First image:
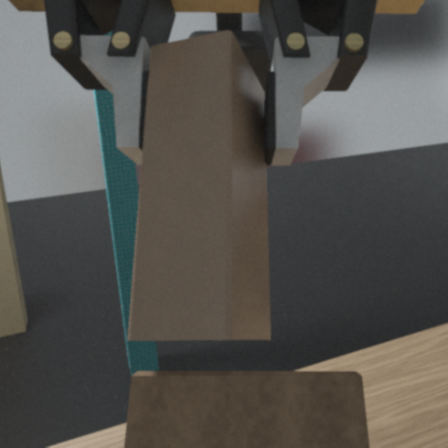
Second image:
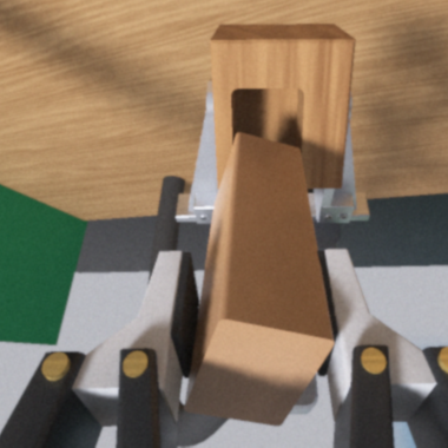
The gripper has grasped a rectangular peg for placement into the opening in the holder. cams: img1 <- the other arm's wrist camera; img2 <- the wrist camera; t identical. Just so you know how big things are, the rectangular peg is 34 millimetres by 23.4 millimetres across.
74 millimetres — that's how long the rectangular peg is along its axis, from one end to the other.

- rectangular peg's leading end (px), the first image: (206, 340)
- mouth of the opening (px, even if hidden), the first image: (227, 376)
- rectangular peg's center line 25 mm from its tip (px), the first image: (208, 236)
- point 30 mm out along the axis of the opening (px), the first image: (229, 261)
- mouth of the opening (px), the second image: (267, 136)
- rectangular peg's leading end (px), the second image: (255, 178)
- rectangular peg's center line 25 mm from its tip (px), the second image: (255, 224)
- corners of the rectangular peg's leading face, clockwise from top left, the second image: (237, 131), (301, 148), (271, 220), (213, 206)
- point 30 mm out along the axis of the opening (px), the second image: (270, 174)
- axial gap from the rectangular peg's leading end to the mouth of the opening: 7.1 mm
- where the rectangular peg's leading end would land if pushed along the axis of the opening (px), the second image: (255, 170)
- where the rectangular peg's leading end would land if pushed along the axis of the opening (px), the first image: (205, 373)

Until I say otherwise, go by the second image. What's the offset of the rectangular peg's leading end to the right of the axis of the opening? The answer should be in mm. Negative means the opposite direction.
-4.9

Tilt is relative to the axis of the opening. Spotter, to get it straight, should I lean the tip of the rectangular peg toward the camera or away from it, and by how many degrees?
Away from the camera, 6°

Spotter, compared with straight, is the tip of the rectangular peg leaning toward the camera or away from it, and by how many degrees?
Toward the camera, 6°

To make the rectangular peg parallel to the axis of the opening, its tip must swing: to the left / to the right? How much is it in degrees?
1° left

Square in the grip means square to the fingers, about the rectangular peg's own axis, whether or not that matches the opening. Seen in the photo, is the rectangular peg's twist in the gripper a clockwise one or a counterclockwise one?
It's a clockwise twist.

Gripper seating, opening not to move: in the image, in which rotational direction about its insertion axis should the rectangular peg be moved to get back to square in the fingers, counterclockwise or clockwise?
Counterclockwise

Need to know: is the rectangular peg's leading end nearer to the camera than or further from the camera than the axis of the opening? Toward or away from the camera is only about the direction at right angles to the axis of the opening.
further

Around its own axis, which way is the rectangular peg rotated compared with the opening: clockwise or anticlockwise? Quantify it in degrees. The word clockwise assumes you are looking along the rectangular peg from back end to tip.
17° clockwise

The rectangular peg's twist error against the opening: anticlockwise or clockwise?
The twist error is clockwise.

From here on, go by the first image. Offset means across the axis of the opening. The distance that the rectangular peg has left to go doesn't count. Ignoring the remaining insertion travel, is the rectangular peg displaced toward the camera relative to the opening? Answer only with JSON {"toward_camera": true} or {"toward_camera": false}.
{"toward_camera": true}

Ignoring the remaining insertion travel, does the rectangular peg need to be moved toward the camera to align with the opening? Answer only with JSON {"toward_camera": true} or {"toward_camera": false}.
{"toward_camera": false}

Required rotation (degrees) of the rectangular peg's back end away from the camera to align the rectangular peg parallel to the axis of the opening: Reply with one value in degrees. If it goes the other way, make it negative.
6

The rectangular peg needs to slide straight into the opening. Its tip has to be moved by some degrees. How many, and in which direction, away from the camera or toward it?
6 degrees, toward the camera.
